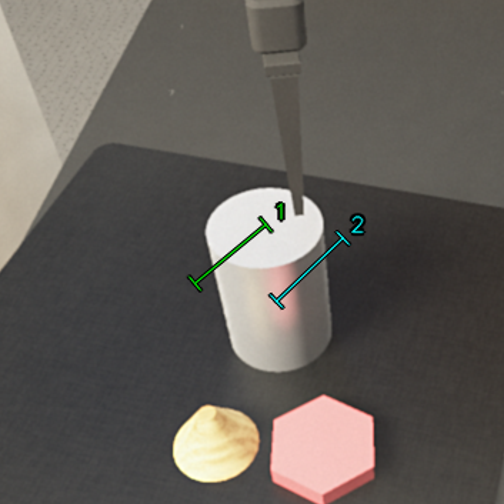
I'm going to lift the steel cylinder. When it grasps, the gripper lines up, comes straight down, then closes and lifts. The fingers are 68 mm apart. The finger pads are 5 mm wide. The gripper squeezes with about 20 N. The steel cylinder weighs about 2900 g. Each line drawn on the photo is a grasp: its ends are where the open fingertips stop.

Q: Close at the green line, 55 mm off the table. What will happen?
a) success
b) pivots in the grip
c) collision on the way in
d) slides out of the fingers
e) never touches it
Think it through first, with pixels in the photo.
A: Open fingertips: (194, 283) and (265, 224)
Way in: clear.
The fingers overlap it by 44 mm from their tips.
They meet a corner or a slope.
That's too steep for friction to hold.
Answer: d
